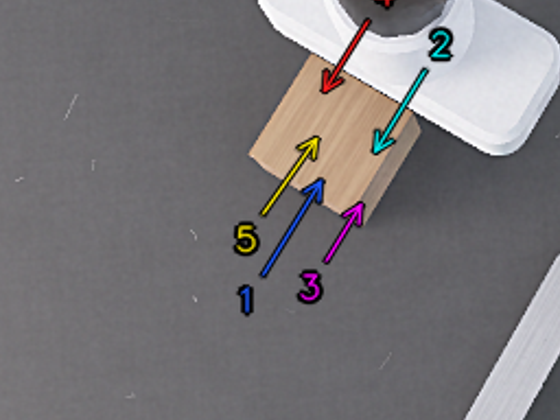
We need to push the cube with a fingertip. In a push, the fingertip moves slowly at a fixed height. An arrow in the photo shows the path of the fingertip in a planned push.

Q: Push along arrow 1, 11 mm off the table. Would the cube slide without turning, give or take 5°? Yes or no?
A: Yes
